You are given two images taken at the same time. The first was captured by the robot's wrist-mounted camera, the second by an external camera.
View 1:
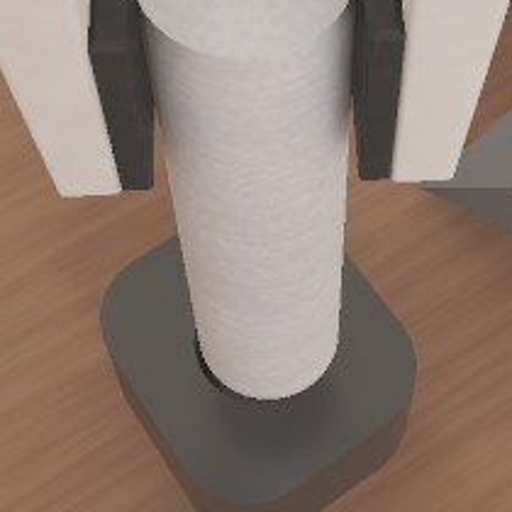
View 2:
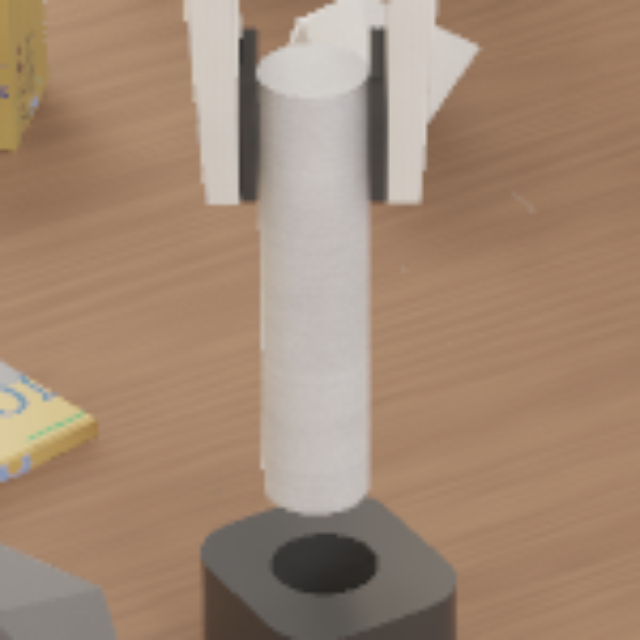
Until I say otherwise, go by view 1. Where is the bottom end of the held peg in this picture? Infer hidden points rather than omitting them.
(268, 330)

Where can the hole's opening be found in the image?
(260, 338)

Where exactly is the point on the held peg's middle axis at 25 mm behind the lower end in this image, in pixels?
(261, 227)

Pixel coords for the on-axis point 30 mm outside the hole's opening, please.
(251, 220)

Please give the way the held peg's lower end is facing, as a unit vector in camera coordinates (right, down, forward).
[0.02, 0.56, 0.83]

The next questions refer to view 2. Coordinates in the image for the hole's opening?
(324, 563)

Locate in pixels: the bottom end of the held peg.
(316, 485)

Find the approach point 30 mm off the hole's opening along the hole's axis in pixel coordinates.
(322, 381)

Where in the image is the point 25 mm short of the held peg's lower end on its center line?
(315, 329)

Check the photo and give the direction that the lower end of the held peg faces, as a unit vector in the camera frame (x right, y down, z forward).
[0.03, 0.79, 0.62]

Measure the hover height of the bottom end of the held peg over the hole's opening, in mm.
10.9

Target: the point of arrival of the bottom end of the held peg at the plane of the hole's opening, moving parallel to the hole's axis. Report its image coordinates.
(317, 550)

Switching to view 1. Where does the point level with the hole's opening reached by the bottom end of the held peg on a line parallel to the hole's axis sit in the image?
(270, 367)

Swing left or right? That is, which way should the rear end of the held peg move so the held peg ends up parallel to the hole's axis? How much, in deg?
0 deg

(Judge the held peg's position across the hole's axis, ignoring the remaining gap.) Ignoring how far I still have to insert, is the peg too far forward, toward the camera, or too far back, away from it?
It's too far forward.

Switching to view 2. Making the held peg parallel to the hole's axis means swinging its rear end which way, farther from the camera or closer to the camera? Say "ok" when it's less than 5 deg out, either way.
ok

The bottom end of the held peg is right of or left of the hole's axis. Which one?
left

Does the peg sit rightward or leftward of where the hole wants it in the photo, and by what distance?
Leftward, 1.0 mm

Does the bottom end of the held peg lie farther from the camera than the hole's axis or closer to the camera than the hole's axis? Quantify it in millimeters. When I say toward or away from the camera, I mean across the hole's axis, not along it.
3.4 mm farther
